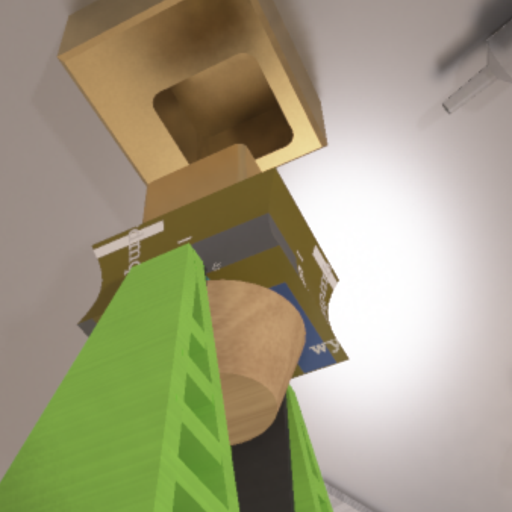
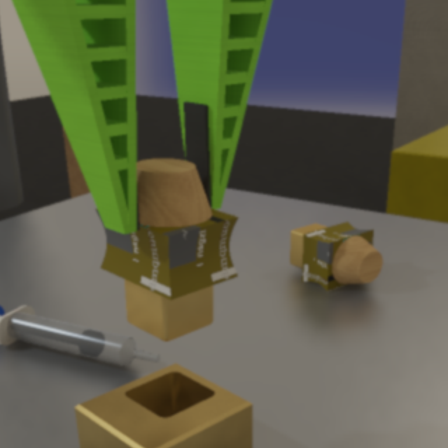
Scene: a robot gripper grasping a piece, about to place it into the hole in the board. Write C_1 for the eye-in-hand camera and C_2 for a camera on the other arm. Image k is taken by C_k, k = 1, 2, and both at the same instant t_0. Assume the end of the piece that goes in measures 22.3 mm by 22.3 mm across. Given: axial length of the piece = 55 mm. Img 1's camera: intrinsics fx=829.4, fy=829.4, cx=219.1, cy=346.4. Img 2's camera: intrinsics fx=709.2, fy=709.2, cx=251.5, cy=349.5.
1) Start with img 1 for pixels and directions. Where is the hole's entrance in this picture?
(224,120)
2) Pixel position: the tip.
(219,201)
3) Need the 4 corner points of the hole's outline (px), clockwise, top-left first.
(146,98), (250,47), (298,141), (201,183)
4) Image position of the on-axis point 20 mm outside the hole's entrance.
(224,170)
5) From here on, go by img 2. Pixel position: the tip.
(170,322)
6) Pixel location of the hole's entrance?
(170,393)
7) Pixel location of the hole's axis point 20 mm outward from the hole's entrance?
(167,344)
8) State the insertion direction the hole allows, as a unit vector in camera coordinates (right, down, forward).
[0.00, 0.89, 0.46]
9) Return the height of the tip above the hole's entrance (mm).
28.9 mm
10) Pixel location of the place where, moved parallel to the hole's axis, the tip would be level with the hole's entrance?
(174,394)
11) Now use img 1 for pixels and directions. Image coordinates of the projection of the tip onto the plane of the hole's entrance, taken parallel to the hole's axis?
(219,126)
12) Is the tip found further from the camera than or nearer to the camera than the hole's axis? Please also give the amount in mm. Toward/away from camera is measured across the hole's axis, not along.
further, 1.5 mm
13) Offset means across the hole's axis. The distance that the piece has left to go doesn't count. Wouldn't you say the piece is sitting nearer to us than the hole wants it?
No
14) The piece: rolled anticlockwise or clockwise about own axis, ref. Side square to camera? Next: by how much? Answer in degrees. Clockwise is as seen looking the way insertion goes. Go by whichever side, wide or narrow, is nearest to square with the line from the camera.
anticlockwise, 29°
